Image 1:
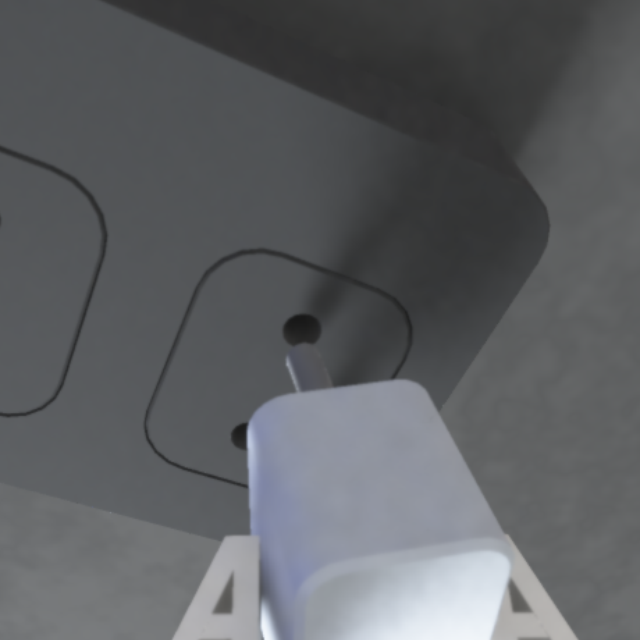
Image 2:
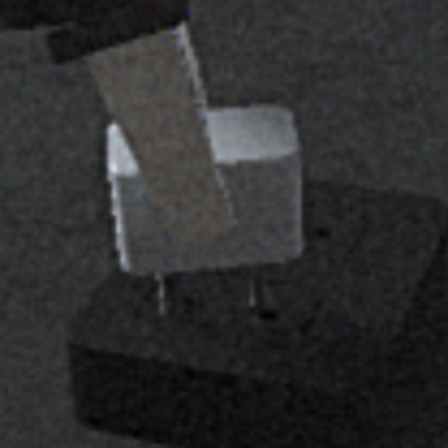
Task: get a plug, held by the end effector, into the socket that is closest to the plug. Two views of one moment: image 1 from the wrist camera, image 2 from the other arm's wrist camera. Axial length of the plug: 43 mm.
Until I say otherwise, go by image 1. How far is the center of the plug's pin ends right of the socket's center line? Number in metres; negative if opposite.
+0.0033
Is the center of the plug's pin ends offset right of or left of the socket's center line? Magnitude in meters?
Right, 0.0033 m
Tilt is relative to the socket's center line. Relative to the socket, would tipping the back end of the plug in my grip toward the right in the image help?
No
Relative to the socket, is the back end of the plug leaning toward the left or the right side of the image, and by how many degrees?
Toward the right side, 9 degrees
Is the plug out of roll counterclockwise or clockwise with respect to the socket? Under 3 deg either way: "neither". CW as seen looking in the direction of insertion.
Counterclockwise
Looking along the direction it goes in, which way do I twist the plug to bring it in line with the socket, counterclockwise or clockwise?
Twist it 24° clockwise.
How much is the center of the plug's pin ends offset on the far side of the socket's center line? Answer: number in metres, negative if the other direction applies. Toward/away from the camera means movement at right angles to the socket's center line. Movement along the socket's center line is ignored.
+0.0029
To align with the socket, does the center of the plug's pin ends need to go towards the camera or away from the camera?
Towards
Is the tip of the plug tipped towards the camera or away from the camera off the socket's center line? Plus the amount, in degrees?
Towards, 4 deg
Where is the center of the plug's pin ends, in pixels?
(300, 410)
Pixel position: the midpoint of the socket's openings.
(274, 386)
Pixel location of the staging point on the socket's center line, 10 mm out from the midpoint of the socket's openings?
(277, 430)
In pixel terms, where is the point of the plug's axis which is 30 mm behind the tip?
(360, 576)
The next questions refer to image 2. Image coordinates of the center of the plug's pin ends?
(216, 307)
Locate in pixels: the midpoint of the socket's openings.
(227, 308)
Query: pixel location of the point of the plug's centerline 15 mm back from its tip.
(211, 251)
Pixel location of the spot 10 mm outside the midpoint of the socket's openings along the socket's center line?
(227, 267)
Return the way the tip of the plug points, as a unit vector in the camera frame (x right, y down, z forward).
[-0.07, 0.80, 0.60]
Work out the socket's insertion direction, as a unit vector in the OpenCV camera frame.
[-0.09, 0.89, 0.46]
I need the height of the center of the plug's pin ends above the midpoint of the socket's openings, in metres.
0.0023 m
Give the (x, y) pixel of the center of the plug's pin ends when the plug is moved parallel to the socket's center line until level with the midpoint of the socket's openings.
(216, 317)
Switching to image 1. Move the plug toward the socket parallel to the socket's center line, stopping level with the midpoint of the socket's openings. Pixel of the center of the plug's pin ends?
(299, 400)
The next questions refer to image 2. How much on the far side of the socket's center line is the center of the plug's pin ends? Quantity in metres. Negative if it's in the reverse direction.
-0.0037
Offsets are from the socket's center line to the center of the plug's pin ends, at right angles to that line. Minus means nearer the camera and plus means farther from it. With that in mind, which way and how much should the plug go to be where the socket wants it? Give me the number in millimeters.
+3.7 mm
